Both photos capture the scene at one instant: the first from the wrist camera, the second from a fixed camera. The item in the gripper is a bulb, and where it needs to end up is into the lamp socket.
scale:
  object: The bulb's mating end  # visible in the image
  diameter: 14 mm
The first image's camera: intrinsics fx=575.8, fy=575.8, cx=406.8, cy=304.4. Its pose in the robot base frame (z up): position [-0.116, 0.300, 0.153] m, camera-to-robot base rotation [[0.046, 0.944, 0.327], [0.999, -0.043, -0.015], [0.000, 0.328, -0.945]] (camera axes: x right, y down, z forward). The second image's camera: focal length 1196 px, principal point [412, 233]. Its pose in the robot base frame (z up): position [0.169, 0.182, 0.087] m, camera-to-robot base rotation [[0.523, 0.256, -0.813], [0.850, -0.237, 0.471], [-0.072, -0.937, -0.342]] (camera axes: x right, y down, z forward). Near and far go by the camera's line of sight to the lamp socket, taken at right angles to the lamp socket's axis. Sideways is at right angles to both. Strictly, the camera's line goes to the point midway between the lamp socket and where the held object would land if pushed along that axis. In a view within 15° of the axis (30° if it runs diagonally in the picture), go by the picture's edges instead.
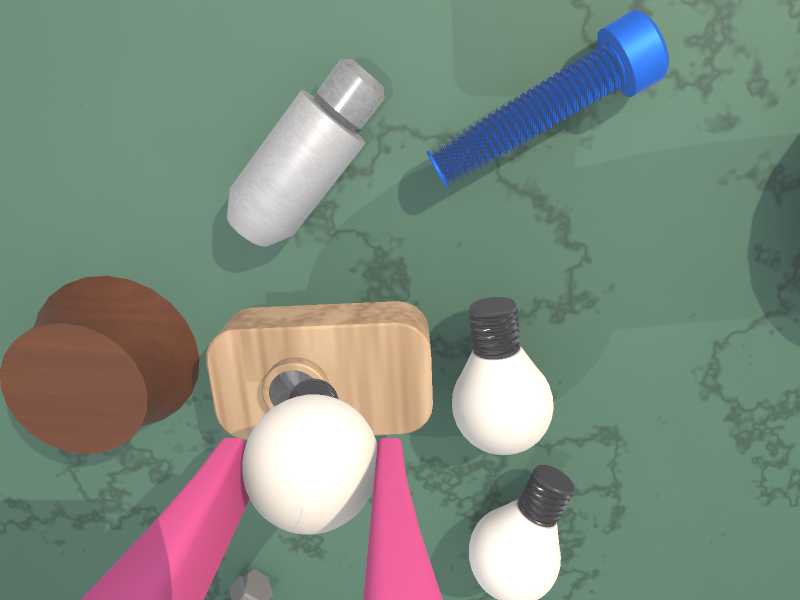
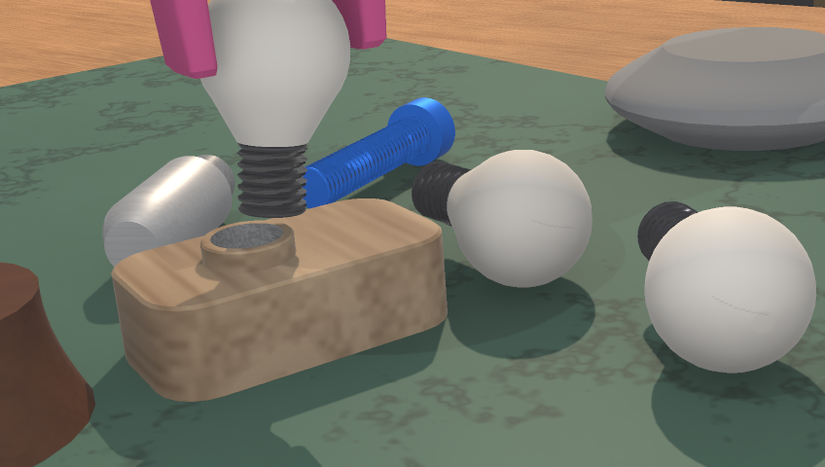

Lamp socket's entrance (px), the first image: [294, 393]
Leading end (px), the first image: [313, 400]
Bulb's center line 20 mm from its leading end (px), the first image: [312, 436]
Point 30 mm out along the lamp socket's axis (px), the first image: [270, 455]
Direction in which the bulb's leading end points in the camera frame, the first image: [-0.15, -0.28, 0.95]
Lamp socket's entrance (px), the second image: [247, 235]
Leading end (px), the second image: [272, 210]
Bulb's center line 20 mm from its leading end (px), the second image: [272, 110]
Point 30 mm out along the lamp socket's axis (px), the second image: [228, 87]
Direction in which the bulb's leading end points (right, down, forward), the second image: [-0.03, 0.97, 0.23]
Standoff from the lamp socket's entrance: 4 mm
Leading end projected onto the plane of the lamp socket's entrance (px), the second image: [274, 229]
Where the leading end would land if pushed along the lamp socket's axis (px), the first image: [315, 394]
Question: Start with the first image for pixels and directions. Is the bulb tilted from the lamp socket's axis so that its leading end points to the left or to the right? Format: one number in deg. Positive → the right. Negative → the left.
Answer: -7
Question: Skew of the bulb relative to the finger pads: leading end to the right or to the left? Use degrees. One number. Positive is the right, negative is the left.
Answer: -8
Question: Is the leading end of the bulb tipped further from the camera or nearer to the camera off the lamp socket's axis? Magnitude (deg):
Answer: 6 degrees further
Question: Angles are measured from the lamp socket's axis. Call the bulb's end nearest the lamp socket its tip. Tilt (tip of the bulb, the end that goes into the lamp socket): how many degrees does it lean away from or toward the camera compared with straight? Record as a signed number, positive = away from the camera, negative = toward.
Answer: 6°
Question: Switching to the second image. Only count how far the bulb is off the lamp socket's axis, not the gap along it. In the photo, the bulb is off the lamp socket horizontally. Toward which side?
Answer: The right side
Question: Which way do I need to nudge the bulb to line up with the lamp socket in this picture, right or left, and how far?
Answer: Left, 6 mm
